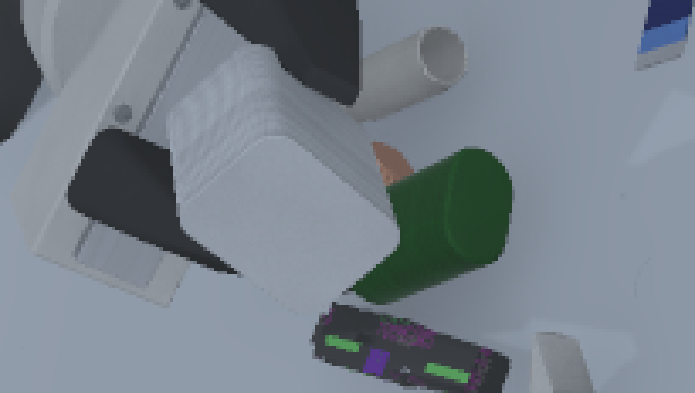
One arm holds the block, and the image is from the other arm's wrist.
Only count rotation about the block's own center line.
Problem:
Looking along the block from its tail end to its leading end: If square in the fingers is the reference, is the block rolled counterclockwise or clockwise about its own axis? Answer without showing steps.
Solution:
counterclockwise
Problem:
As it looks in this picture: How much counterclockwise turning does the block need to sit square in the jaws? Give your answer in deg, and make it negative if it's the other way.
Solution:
14
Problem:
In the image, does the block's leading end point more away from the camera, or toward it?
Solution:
toward
